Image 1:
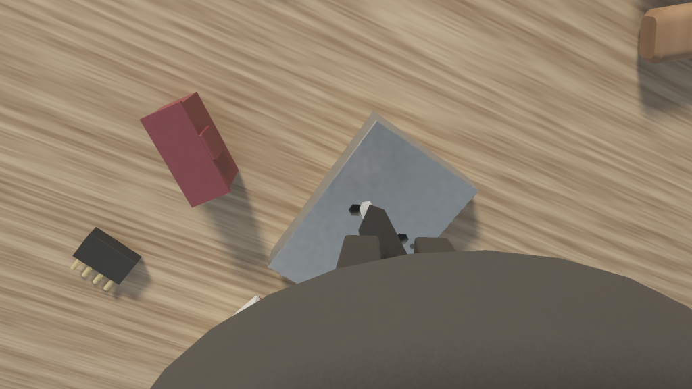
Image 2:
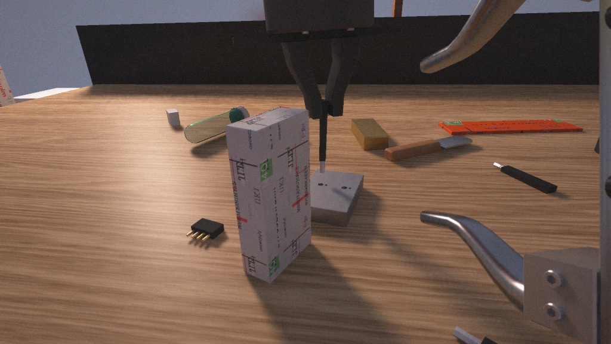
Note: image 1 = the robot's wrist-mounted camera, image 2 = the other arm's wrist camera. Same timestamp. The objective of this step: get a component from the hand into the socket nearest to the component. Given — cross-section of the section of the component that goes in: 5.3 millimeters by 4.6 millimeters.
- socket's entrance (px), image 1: x=355, y=210
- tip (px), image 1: x=366, y=207
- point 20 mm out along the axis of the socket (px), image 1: x=358, y=234
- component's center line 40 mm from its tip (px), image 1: x=384, y=255
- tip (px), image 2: x=322, y=172
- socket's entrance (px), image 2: x=320, y=184
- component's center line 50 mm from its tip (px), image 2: x=323, y=117
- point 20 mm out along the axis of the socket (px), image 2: x=320, y=164
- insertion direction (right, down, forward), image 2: [0.02, 0.91, 0.42]
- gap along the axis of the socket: 9 mm
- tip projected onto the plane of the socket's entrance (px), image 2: x=322, y=181
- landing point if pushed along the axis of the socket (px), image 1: x=364, y=197

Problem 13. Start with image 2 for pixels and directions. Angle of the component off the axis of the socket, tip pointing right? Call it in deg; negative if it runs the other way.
-1.4

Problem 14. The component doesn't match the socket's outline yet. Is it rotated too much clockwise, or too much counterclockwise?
It's rotated too much counterclockwise.

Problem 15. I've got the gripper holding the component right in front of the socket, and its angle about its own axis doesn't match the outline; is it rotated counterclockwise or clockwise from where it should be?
It's rotated 12.6° counterclockwise from where it should be.

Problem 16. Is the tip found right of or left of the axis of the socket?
right

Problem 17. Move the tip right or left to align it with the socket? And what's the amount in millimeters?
left, 2 mm

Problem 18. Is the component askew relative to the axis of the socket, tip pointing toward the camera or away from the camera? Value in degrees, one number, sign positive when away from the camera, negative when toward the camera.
-5.0

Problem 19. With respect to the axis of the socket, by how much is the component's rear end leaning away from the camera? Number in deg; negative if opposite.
5.0

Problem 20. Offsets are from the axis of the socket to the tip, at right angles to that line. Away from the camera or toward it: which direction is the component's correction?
Toward the camera.

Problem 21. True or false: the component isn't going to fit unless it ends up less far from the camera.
True
